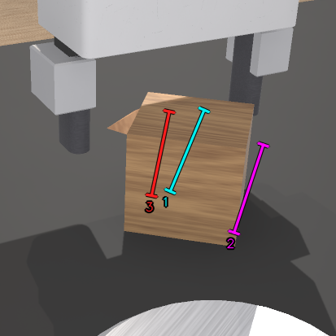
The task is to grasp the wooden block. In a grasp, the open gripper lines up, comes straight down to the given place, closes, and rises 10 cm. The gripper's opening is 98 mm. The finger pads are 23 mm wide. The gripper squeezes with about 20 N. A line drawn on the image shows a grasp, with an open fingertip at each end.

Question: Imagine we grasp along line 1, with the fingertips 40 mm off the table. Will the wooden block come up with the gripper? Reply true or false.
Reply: true
